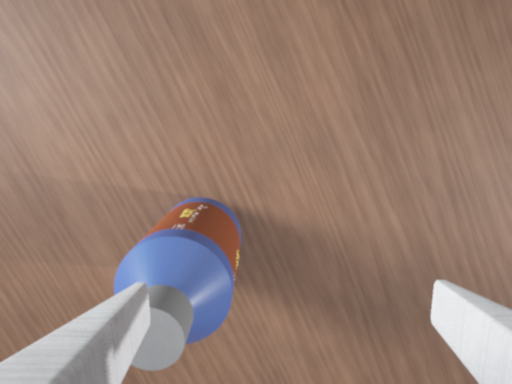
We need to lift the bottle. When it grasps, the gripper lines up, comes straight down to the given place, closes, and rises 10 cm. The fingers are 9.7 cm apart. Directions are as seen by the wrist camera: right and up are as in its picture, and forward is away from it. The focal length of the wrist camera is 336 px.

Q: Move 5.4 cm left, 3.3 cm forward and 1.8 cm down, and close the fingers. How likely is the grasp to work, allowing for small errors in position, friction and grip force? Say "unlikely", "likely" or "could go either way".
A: likely
